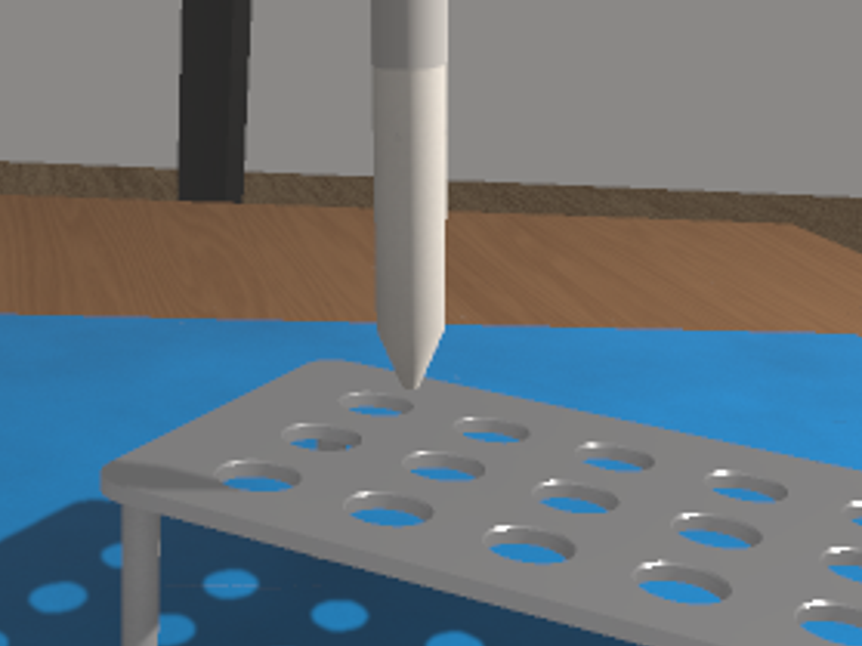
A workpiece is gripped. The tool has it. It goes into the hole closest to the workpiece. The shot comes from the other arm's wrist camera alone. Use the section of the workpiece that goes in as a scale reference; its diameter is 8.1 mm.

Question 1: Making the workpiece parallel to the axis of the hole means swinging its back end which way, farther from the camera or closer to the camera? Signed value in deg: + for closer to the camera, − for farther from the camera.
-4
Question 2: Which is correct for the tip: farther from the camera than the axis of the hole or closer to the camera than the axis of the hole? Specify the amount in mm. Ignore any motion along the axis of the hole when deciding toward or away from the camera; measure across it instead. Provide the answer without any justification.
0.7 mm closer
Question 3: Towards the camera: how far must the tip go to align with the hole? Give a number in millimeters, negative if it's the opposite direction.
-0.7
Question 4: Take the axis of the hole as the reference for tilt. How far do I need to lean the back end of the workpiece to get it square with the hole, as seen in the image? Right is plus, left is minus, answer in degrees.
6°
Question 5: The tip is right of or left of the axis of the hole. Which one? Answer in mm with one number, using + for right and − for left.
1.2
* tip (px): [410, 386]
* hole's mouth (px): [388, 508]
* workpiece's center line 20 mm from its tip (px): [410, 220]
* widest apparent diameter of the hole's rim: 86 px
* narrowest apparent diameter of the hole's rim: 32 px
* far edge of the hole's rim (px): [390, 492]
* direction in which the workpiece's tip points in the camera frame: [0.03, 0.85, 0.52]
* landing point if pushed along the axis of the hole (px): [397, 511]
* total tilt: 7°
